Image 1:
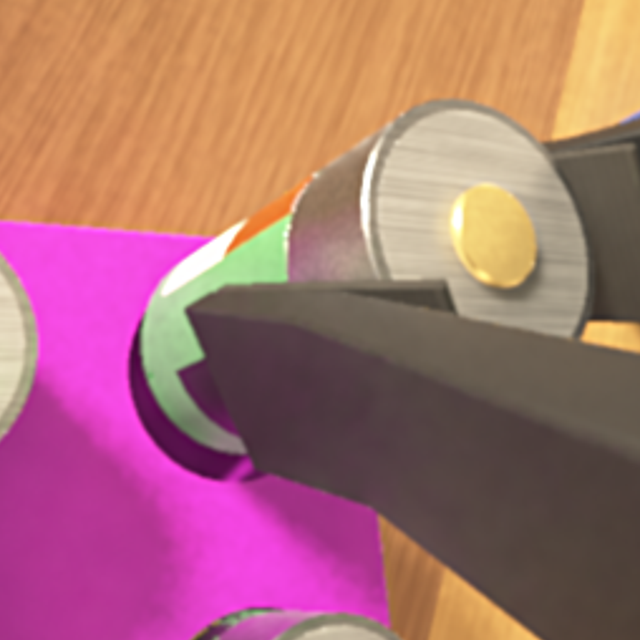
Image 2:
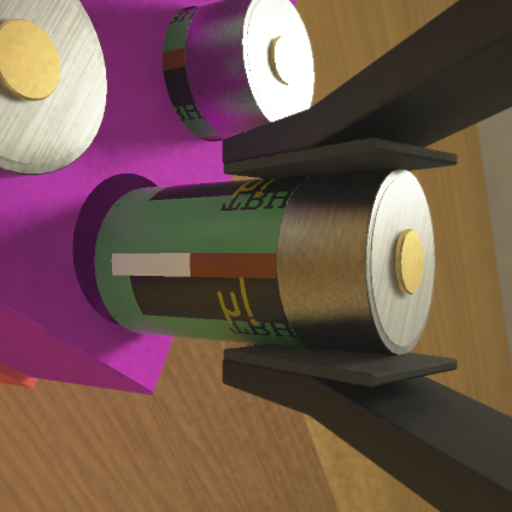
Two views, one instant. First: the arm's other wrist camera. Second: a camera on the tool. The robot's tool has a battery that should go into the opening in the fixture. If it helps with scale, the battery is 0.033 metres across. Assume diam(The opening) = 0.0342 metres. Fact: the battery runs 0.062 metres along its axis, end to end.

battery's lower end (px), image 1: (239, 349)
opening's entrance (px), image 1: (230, 375)
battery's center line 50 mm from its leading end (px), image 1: (429, 264)
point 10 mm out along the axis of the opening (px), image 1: (259, 362)
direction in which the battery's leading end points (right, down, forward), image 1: [-0.56, 0.24, 0.80]
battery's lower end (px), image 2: (149, 260)
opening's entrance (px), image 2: (133, 249)
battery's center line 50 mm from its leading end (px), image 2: (349, 261)
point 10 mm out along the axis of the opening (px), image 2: (167, 249)
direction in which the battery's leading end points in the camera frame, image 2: [-0.85, 0.00, 0.53]
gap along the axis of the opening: 2.3 mm
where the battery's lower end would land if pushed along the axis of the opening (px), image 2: (141, 260)
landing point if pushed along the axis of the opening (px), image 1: (233, 352)
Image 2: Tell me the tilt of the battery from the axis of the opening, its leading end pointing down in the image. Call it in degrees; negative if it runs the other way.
0
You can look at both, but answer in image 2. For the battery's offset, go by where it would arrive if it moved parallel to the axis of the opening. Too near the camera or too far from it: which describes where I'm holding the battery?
Too far from it.
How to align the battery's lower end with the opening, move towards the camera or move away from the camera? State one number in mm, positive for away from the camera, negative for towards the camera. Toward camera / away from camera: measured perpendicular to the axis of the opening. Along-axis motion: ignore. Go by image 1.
-2.1
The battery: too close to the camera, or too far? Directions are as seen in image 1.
Too far
